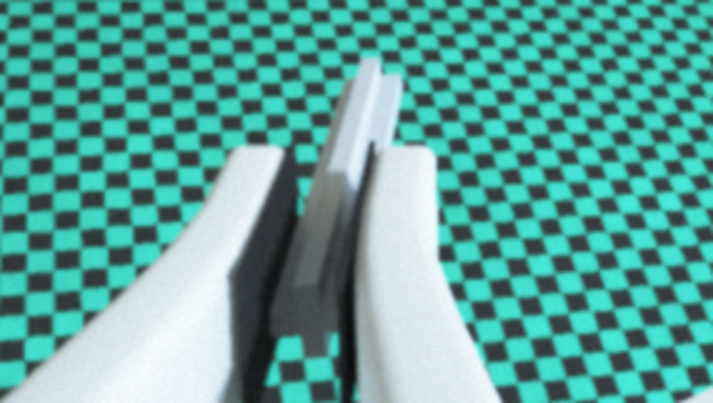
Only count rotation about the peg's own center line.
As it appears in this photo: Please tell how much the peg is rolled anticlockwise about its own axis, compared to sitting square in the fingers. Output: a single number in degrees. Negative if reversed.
6

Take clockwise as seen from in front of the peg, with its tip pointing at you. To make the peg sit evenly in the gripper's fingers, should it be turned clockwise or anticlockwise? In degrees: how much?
6° anticlockwise

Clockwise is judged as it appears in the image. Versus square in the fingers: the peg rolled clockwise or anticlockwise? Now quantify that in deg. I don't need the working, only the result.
6° anticlockwise
